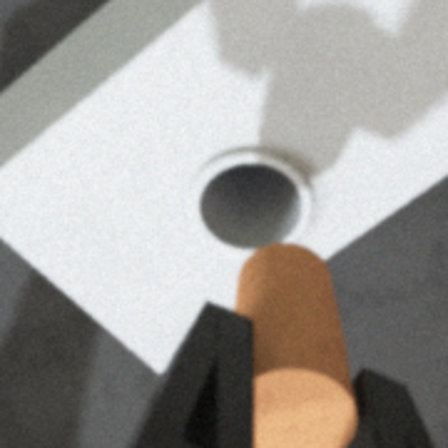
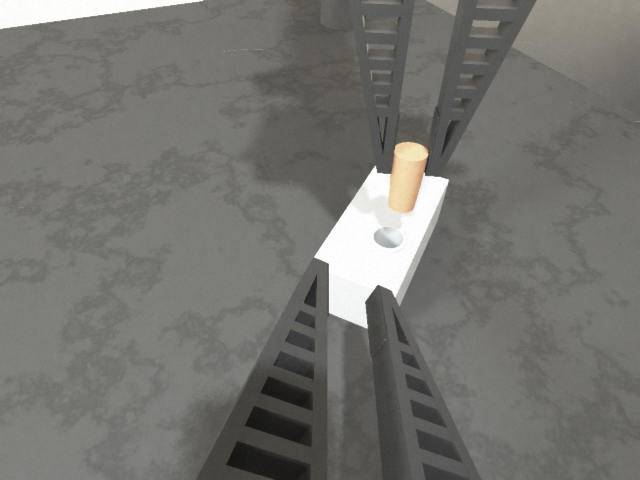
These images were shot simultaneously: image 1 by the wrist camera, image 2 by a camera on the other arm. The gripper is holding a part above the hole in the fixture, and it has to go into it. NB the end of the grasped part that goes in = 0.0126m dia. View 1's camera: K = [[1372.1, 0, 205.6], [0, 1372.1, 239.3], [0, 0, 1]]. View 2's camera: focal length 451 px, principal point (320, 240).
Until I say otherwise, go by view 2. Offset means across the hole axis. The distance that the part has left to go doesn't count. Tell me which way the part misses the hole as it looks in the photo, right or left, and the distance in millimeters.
Right, 3 millimeters

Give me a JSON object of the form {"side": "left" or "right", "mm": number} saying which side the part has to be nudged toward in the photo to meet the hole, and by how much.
{"side": "left", "mm": 3}

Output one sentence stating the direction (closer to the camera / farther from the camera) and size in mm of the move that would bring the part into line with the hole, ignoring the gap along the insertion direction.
Move it 3 mm closer to the camera.

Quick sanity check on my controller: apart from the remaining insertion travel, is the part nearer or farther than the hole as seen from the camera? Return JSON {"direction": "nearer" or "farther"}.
{"direction": "farther"}

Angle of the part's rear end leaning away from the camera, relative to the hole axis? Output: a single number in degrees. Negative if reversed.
2.3

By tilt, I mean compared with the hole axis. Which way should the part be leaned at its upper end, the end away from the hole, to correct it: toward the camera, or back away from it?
Toward the camera
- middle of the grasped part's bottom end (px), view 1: (284, 281)
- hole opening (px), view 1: (250, 207)
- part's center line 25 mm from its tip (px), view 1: (290, 416)
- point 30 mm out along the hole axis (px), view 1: (249, 354)
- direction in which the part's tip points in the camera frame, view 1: [0.02, -0.52, 0.85]
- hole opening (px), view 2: (388, 237)
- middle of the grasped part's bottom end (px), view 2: (401, 204)
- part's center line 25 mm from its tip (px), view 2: (410, 153)
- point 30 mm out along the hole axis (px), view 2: (398, 184)
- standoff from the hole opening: 17 mm
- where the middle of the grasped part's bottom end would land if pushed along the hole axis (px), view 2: (395, 234)
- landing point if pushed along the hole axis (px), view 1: (282, 202)
